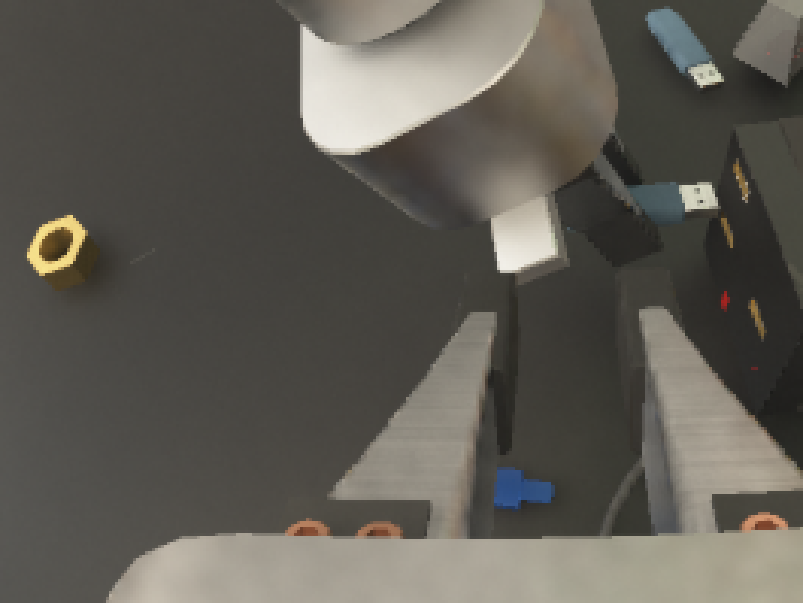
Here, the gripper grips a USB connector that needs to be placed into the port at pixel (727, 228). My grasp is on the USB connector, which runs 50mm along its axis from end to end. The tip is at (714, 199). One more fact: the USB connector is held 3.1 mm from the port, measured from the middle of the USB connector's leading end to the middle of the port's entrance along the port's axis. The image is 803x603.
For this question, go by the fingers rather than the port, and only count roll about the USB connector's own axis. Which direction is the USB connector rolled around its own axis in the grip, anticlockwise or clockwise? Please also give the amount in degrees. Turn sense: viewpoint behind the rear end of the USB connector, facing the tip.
Can't tell exactly from this view: probably between 20.0° clockwise and 20.0° anticlockwise. I'd look again from closer, or from another side.
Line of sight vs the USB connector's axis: 75.0°
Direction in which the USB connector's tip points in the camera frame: [0.99, -0.12, 0.05]
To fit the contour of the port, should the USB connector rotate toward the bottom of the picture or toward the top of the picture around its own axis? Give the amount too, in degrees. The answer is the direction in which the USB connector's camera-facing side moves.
Unclear from this view: probably between 21.0° up and 19.0° down. A closer look or another angle would help.
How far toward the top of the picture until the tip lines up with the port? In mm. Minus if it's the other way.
-10.3
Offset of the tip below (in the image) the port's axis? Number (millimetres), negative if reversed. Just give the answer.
-10.3
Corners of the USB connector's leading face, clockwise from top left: (711, 182), (720, 207), (718, 216), (709, 192)
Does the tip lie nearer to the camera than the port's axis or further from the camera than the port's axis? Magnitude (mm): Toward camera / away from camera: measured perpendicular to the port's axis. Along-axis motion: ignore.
Can't tell exactly from this view: probably between 10.0 mm nearer and 5.0 mm further. A closer look or another angle would help.
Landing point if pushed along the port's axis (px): (723, 198)
